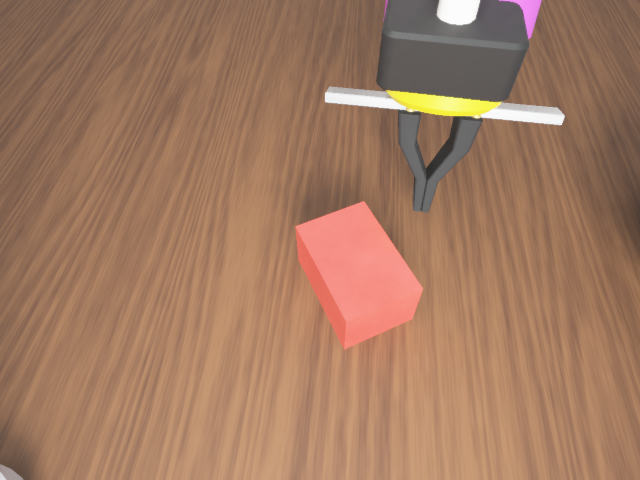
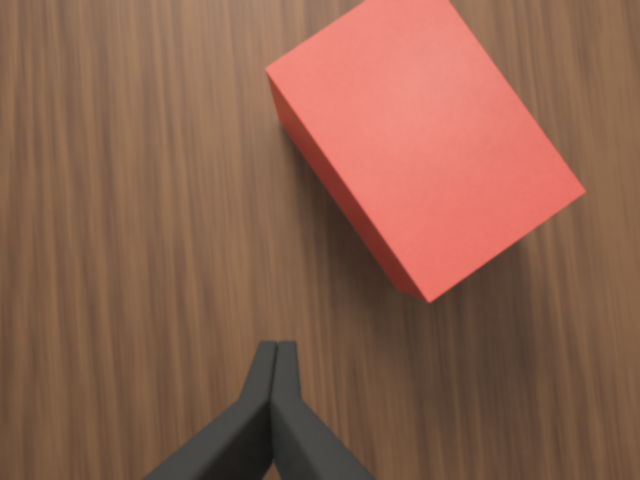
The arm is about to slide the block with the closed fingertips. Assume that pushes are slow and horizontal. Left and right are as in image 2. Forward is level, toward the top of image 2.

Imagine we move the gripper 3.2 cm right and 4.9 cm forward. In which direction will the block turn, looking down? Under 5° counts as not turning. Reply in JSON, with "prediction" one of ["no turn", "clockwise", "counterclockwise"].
{"prediction": "counterclockwise"}

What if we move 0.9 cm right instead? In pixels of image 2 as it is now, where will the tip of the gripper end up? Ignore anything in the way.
(313, 372)

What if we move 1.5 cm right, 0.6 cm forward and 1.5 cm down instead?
(332, 340)

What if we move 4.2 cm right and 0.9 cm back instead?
(431, 404)

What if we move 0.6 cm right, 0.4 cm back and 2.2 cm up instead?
(299, 417)
